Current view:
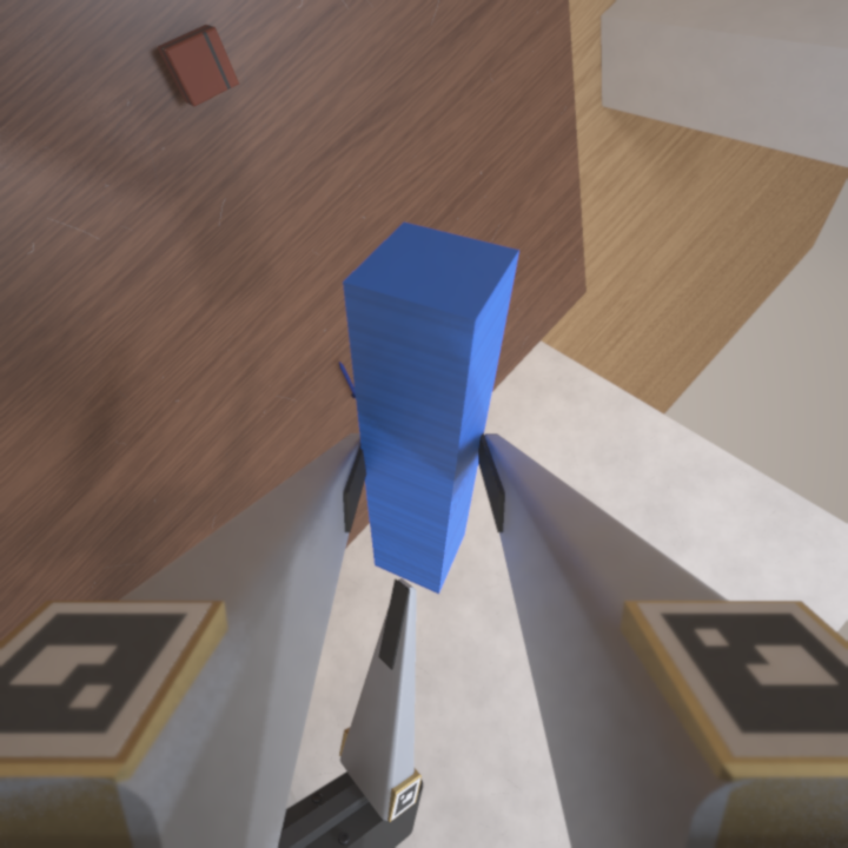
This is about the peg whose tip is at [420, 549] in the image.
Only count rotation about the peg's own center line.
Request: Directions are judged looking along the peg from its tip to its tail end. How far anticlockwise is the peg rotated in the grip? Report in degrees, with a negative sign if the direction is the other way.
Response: 24.0
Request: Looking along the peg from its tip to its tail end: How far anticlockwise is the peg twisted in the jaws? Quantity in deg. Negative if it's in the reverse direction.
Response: 24.0
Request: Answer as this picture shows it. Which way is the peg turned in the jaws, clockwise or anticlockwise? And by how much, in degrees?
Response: Clockwise, 24.0°
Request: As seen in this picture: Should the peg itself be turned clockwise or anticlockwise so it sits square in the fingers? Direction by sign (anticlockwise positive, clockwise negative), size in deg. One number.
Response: 24.0
